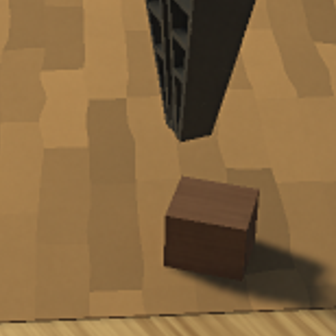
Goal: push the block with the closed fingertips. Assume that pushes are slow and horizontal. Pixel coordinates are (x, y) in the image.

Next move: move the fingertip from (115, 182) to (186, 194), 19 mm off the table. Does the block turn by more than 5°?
Yes
